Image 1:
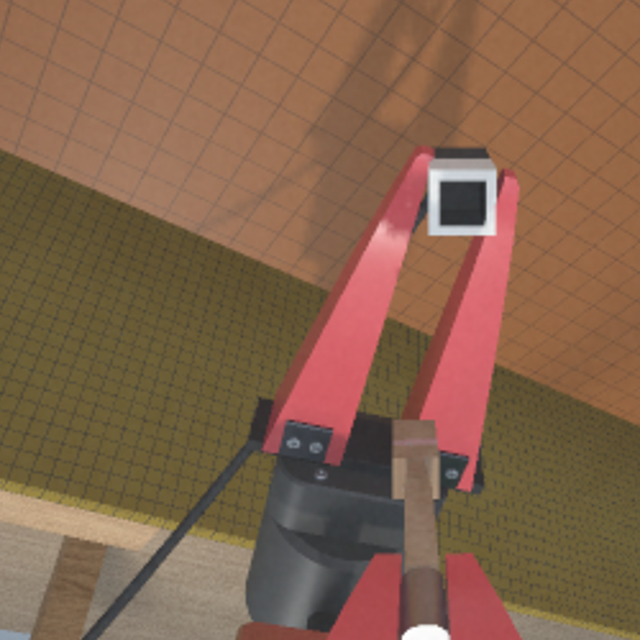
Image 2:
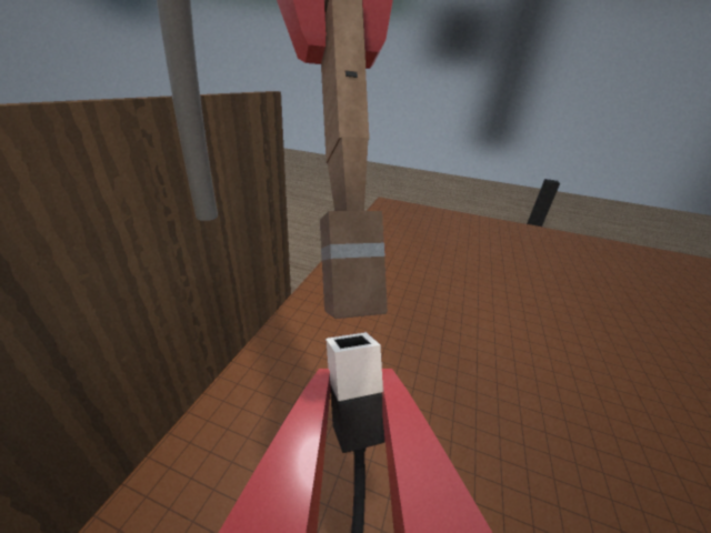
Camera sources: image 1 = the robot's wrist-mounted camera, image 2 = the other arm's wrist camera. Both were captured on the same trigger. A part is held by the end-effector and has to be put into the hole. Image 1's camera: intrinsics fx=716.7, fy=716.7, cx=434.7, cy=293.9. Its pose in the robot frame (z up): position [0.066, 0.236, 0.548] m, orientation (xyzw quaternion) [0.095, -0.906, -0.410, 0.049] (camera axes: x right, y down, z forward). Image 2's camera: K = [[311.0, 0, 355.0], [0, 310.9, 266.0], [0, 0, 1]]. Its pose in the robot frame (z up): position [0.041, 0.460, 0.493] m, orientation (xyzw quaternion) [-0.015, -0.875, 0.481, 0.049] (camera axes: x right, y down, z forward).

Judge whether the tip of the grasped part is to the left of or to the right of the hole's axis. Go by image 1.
left
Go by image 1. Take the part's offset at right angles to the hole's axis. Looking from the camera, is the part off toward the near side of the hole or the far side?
Far side
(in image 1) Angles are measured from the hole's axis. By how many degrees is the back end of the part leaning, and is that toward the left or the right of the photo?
2°, toward the right.
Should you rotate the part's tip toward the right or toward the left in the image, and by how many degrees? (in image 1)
Toward the right, 2°
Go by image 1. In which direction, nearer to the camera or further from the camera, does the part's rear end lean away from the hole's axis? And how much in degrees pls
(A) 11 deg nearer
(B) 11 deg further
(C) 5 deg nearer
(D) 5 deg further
C
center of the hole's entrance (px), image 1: x=462, y=203
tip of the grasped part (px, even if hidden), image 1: x=413, y=437
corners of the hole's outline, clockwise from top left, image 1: x=440, y=181, x=485, y=181, x=484, y=225, x=440, y=225
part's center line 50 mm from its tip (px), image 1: x=419, y=548
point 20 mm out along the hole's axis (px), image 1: x=466, y=221
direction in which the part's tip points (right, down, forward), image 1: [-0.05, -0.27, 0.96]
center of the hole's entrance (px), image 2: x=351, y=341
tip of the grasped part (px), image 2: x=354, y=313
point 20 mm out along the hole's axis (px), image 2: x=348, y=295
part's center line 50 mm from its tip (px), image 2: x=342, y=89
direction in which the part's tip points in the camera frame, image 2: [0.05, 1.00, 0.00]
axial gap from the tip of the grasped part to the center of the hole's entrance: 26.7 mm
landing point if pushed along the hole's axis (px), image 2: x=361, y=427
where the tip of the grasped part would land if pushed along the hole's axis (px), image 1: x=414, y=391
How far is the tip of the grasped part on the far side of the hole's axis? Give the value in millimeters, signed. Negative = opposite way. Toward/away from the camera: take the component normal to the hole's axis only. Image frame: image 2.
-61.1
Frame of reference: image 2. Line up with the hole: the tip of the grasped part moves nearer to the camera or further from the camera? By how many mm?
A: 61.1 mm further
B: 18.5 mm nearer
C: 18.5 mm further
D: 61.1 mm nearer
A
